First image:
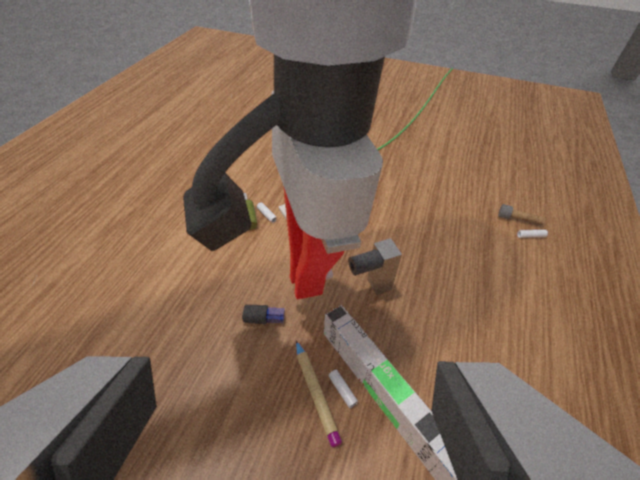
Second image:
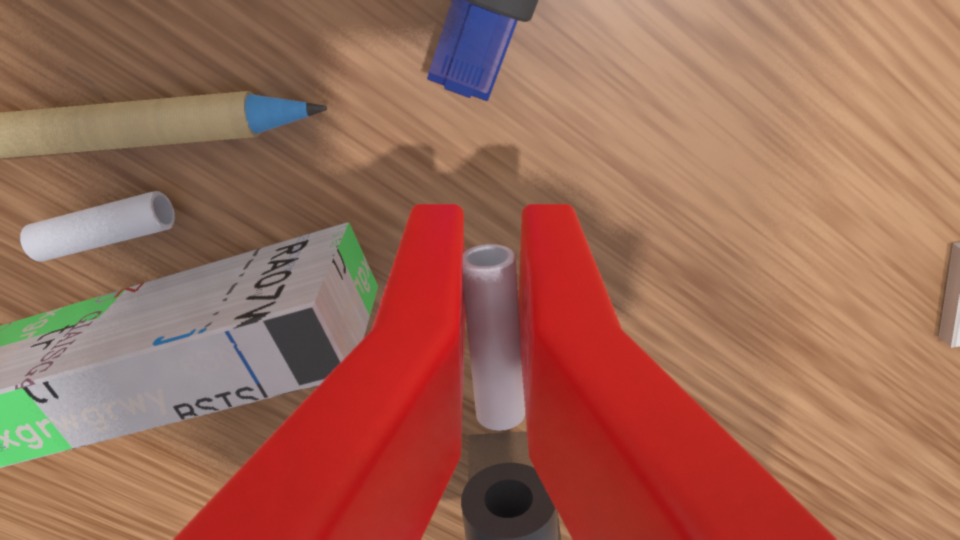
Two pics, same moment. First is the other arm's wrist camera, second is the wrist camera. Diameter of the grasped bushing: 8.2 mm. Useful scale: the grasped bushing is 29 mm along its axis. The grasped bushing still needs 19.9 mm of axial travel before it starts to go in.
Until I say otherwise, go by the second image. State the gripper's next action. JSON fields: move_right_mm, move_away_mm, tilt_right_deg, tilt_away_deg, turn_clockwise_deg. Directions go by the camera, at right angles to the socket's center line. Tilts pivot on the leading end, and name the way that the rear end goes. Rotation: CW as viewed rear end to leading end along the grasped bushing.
{"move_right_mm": 0.1, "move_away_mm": 0.0, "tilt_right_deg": 0, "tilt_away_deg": 0, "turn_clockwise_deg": 0}
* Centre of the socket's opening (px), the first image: (352, 266)
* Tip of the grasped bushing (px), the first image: (331, 272)
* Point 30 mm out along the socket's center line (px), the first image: (320, 276)
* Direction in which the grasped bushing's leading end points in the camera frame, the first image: [0.93, -0.26, 0.27]
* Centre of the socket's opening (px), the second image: (508, 498)
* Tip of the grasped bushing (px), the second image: (500, 413)
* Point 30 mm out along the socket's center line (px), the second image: (497, 364)
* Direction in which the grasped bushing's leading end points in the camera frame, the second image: [0.08, 0.88, 0.47]
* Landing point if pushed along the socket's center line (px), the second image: (508, 498)
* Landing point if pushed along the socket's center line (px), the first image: (352, 266)
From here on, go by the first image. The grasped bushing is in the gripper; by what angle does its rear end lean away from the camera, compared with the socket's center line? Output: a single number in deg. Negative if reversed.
0
